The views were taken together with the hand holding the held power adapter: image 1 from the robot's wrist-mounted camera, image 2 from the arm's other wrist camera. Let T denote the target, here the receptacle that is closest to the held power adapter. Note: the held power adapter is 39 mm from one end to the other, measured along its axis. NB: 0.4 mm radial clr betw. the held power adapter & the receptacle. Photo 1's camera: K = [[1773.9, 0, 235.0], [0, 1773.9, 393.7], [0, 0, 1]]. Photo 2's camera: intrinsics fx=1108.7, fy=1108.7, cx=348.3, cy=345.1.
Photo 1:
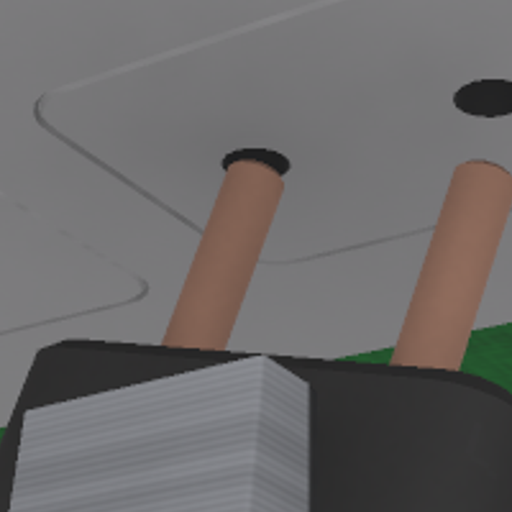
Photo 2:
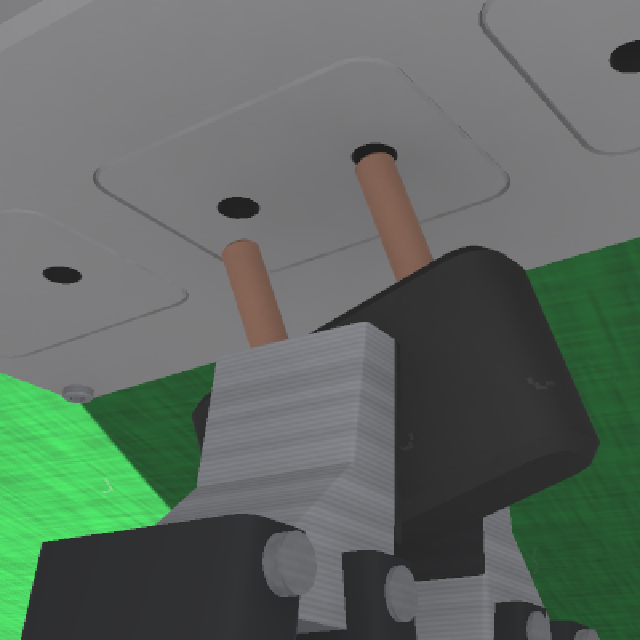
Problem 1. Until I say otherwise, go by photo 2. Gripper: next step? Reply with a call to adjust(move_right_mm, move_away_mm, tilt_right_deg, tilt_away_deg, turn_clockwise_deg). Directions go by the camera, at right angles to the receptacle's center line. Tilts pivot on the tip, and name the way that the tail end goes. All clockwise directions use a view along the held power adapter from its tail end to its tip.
adjust(0.0, 0.2, -16, 2, -2)

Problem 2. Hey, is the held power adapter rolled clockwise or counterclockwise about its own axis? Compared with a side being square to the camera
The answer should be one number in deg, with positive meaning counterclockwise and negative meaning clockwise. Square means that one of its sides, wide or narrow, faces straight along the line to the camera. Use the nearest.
24

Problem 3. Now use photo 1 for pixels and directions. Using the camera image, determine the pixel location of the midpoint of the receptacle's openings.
(368, 132)

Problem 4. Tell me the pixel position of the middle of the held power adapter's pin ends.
(367, 172)

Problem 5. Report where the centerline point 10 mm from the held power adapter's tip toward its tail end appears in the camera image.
(323, 297)

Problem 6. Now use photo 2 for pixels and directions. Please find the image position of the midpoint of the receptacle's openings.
(303, 183)

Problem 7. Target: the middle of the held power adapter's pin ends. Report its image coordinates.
(303, 205)

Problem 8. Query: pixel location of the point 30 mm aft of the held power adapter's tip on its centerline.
(388, 447)

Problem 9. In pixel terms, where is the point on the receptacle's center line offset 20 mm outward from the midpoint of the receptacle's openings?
(304, 345)

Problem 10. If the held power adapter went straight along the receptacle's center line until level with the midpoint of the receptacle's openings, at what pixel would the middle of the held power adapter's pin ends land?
(303, 182)

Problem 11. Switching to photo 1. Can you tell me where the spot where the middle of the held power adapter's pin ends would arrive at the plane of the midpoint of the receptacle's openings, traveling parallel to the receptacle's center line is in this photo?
(368, 134)
